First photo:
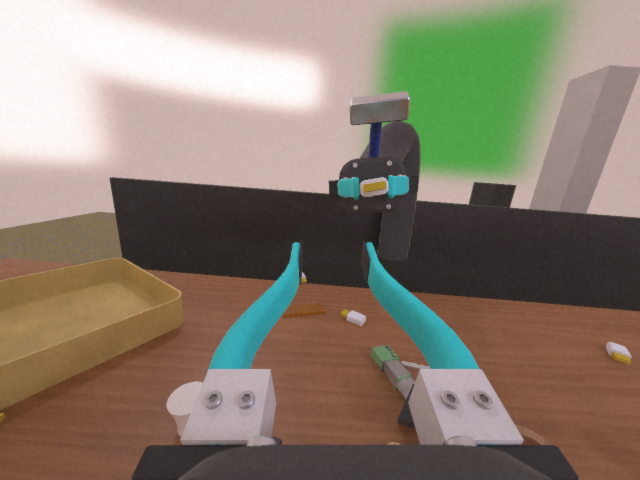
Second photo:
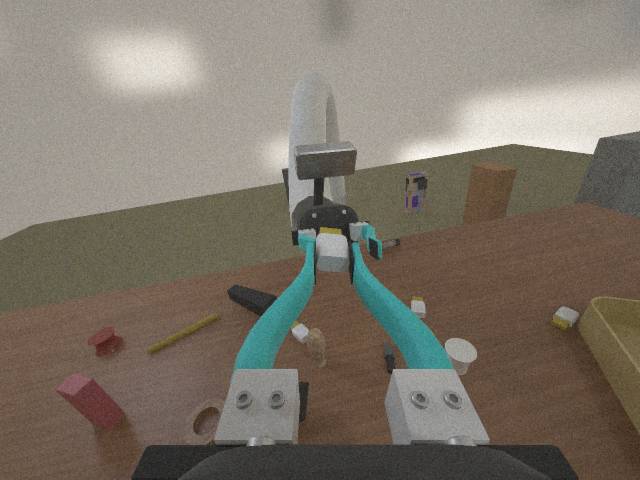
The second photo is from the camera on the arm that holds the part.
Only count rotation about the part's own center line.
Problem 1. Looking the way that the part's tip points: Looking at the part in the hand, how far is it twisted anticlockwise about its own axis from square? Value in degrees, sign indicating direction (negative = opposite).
-7.0
